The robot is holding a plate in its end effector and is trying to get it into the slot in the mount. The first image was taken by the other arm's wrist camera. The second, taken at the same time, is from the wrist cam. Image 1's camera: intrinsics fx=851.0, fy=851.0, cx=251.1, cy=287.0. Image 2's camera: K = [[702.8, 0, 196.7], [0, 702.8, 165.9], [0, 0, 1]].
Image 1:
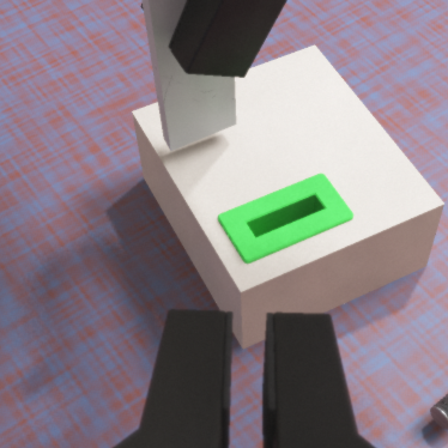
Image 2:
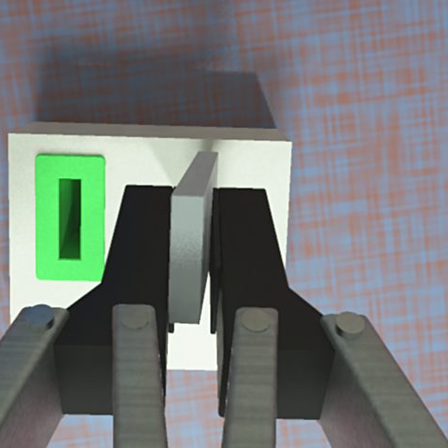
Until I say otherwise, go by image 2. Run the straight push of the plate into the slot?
No. Swing the plate's rear end 4° right and 2° toward the bottom of the picture, pivoting on its leading end. Shift the plate 37.4 mm left and 8.2 mm toward the bottom of the picture. Then guide it straight in.

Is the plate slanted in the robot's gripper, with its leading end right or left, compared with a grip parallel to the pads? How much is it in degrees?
right, 5°
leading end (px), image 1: (200, 131)
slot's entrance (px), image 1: (285, 214)
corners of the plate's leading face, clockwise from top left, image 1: (163, 138), (228, 112), (236, 124), (170, 151)
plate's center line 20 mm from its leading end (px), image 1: (195, 86)
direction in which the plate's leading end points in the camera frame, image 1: [0.01, 0.47, 0.88]
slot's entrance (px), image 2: (69, 219)
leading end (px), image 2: (207, 192)
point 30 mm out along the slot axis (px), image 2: (48, 249)
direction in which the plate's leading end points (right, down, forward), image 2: [0.06, -0.12, 0.99]
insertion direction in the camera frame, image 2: [-0.01, -0.16, 0.99]
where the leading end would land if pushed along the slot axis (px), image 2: (206, 189)
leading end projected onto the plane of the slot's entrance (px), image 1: (201, 140)

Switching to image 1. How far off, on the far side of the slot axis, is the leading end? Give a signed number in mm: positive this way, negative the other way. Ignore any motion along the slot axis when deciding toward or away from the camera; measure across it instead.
29.5
